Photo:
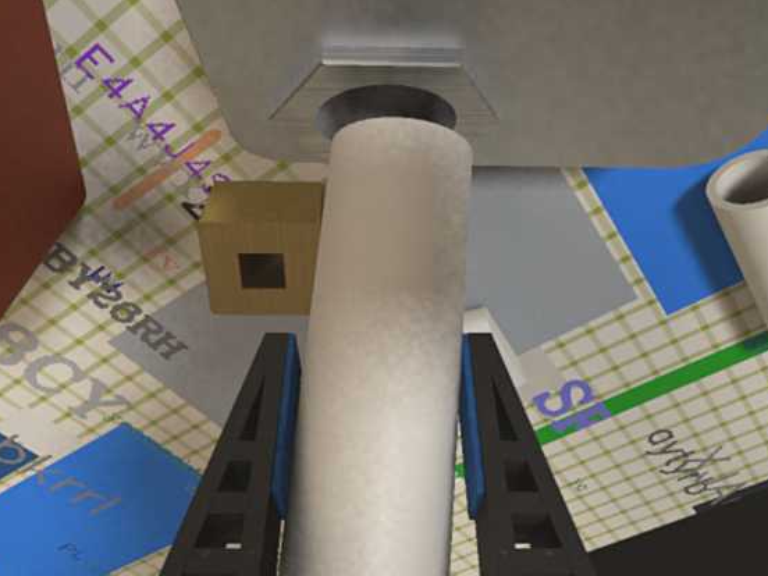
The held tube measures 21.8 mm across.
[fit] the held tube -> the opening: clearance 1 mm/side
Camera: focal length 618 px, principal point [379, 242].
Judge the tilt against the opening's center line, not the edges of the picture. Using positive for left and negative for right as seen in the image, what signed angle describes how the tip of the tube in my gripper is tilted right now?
-5.3°
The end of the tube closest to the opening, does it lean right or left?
It leans right.
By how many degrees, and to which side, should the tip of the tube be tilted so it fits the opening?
5.3° to the left
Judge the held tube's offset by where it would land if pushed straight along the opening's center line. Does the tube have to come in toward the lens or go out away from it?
out
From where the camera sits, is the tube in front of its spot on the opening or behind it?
in front
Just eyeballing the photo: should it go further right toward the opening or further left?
It should go further left.
